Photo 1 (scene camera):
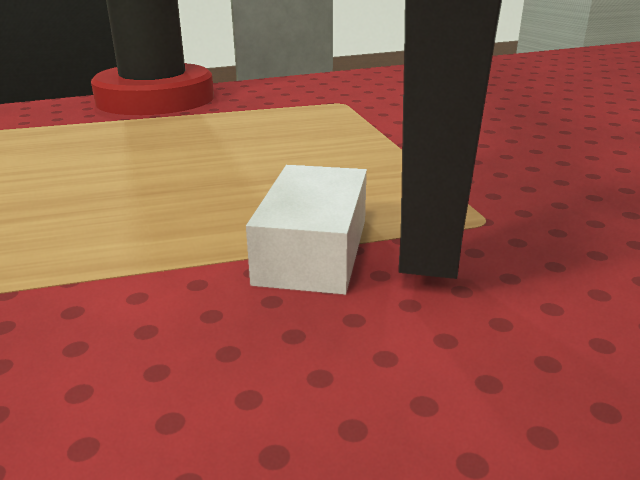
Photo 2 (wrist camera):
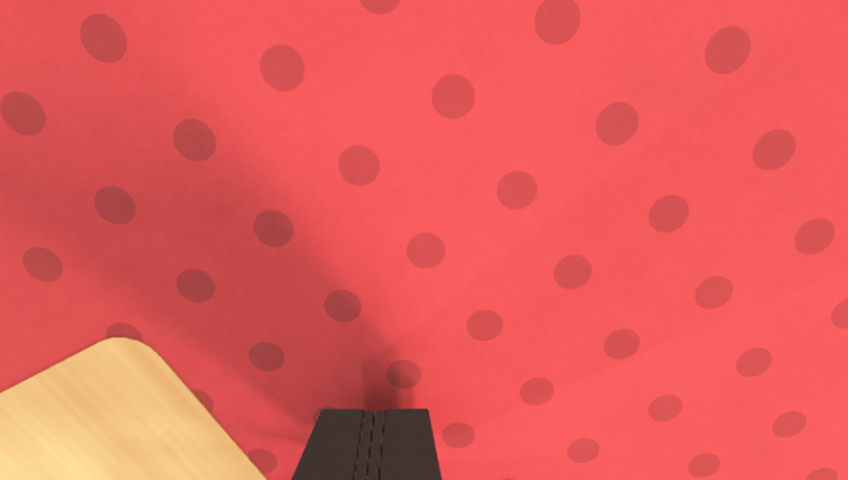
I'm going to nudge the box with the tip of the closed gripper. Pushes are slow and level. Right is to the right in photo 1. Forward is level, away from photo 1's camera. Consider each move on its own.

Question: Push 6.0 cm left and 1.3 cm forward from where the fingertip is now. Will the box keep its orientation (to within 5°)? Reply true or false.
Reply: false

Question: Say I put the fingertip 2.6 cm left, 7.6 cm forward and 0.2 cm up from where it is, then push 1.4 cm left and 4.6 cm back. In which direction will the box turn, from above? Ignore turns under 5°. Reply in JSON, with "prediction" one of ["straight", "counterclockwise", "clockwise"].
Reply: {"prediction": "straight"}

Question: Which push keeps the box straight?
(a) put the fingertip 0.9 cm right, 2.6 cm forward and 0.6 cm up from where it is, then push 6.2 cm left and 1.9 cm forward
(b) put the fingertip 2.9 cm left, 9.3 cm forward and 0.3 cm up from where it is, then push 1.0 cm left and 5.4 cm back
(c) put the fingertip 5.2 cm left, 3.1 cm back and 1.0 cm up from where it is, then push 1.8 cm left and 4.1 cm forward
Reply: (b)

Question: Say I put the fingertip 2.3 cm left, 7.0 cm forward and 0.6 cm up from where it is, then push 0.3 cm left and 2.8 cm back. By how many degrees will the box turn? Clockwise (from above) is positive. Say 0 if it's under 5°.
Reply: 6

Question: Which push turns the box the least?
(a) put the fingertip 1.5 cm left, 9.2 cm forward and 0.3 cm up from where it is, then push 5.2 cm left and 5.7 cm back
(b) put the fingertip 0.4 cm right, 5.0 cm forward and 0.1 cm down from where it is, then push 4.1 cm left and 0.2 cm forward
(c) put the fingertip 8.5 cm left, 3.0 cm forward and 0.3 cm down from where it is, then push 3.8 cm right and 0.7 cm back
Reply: (c)

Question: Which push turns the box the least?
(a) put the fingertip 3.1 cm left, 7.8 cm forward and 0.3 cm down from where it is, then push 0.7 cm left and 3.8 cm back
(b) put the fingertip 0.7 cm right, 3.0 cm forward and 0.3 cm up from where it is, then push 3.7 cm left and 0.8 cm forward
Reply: (a)
